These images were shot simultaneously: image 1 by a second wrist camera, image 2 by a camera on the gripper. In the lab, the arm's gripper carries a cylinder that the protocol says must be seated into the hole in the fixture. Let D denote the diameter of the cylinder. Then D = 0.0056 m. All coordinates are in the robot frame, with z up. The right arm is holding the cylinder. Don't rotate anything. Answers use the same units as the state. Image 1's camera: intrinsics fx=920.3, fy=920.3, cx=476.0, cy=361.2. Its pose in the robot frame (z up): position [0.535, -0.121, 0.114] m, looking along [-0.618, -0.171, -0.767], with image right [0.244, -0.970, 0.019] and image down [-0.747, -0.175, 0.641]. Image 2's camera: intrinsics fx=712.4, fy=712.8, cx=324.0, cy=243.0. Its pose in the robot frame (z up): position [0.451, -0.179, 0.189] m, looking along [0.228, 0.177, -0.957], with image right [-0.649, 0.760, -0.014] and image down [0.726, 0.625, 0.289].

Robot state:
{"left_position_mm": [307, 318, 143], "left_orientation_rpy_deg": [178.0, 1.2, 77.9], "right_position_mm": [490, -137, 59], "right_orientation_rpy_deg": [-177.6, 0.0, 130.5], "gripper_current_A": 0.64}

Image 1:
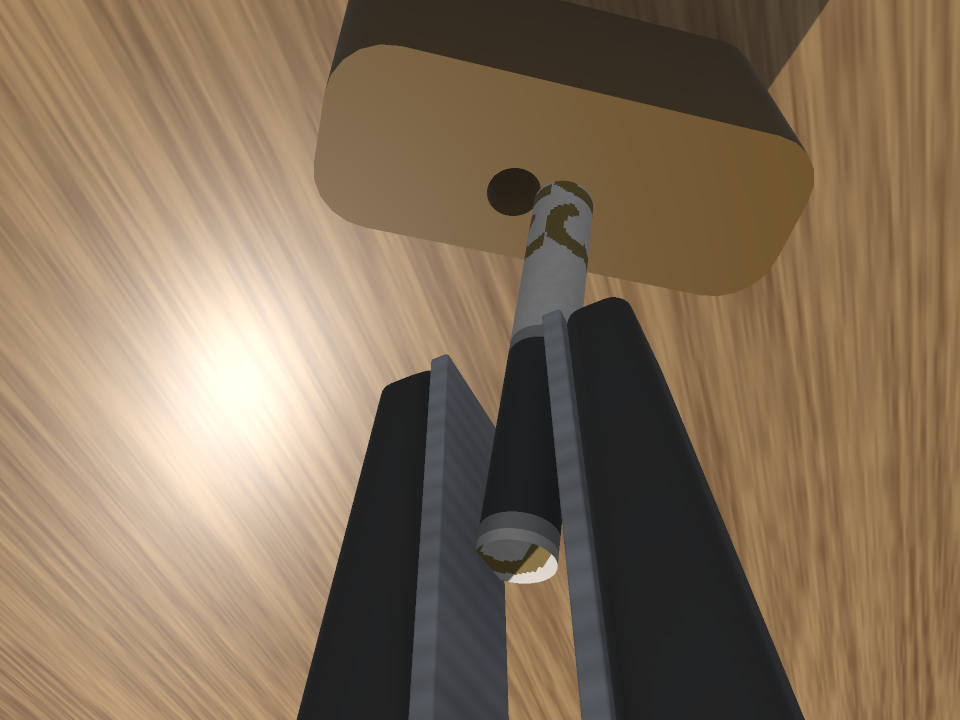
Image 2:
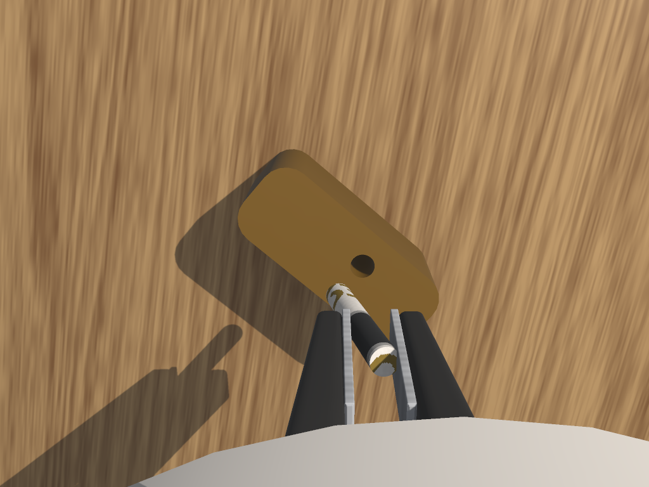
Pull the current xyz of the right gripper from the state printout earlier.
[490, -137, 59]

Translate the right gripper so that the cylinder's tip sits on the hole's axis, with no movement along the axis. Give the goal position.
[484, -134, 59]
